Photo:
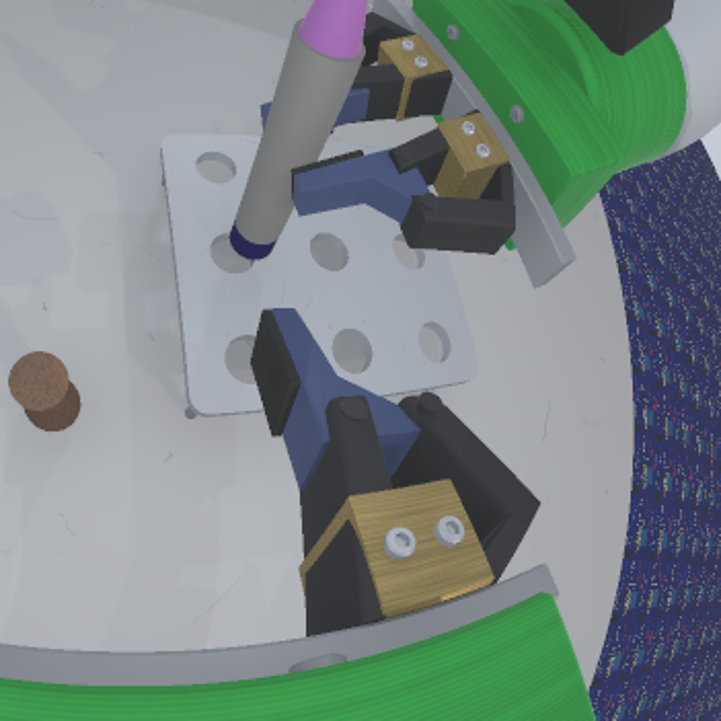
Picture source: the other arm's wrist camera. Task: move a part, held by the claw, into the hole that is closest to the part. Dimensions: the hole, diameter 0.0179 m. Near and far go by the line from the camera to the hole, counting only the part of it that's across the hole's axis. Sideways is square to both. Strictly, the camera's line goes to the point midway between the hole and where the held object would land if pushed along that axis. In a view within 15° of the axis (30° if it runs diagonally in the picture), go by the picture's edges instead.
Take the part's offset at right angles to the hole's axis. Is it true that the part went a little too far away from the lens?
Yes

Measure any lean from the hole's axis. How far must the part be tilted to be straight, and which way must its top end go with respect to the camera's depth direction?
1.8 degrees, top end away from the camera

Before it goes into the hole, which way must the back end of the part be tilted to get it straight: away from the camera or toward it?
The back end must be tilted 1.8° away from the camera.

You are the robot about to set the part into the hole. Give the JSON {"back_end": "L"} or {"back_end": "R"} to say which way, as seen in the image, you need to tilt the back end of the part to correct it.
{"back_end": "R"}

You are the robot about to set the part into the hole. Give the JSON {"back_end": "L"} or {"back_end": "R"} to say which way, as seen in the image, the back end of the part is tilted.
{"back_end": "L"}

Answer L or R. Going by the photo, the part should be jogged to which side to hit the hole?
L

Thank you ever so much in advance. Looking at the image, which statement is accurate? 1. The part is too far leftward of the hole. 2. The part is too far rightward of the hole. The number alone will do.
2

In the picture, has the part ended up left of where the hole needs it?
No
